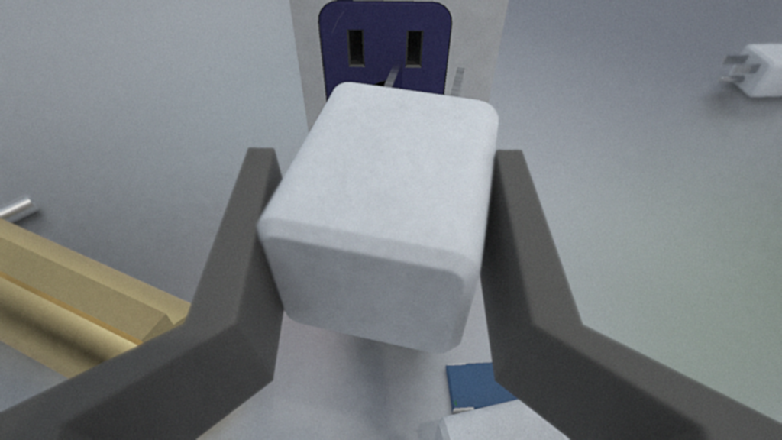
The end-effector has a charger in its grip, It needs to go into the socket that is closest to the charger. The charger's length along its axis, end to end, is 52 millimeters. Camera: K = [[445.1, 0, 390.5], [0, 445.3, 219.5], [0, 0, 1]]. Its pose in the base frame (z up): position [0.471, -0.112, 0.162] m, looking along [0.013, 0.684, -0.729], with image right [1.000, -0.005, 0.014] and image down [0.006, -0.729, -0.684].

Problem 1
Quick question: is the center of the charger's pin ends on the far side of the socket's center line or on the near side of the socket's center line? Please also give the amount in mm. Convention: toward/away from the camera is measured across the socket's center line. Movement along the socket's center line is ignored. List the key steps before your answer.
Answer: Tip at (427, 97), socket at (385, 70)
Gap along the axis ≈ 8.1 mm
Pushed straight in, it lands at (425, 78)
Its miss has a component of 10.7 px to the far side
Scale that way ≈ 4.03 px/mm
Offset = 10.7 / 4.03 = 2.7 mm
Final answer: 2.7 mm to the far side
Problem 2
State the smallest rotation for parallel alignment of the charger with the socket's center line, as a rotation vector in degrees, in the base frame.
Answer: [-2, 0, 13]
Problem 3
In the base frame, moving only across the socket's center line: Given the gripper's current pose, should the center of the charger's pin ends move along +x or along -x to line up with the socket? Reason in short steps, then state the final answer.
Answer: Move right ≈ -9.1 mm, along [1.00, 0.00, 0.09]
Move to the far side ≈ -2.7 mm, along [0.09, 0.00, -1.00]
x: -9.1 × 1.0 + -2.7 × 0.09 = -9.3 mm
Final answer: -x
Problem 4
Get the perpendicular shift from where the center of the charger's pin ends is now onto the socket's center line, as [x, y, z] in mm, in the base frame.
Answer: [-9.3, 0.0, 1.9]
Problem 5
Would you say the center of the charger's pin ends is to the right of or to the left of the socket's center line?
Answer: right
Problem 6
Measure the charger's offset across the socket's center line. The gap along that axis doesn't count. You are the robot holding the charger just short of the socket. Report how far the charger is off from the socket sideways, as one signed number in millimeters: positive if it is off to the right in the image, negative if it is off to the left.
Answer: +9.1 mm
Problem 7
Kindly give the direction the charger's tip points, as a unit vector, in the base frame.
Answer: [0.23, 0.97, 0.03]
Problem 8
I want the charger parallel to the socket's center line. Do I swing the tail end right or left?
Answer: right
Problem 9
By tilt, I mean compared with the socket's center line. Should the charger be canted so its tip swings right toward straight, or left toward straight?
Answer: Left
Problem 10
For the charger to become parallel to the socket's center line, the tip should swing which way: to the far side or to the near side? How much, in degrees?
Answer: 1° to the far side
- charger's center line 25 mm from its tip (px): (403, 174)
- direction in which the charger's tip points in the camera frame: [0.23, -0.73, 0.64]
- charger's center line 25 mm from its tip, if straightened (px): (435, 173)
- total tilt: 14°
